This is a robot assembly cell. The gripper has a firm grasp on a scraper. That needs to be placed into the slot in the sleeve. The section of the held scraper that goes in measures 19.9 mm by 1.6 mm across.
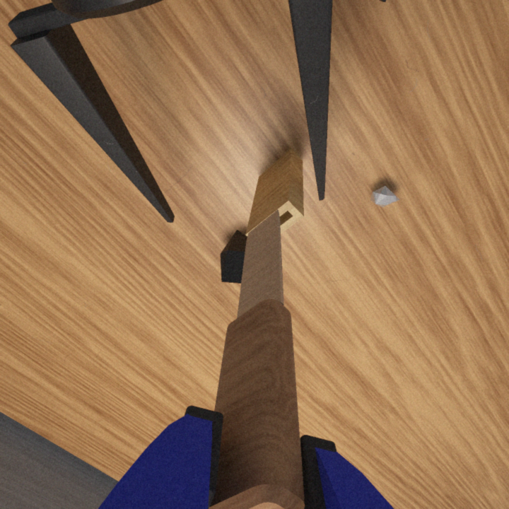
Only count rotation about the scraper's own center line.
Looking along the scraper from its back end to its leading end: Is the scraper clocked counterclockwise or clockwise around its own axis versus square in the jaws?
Clockwise
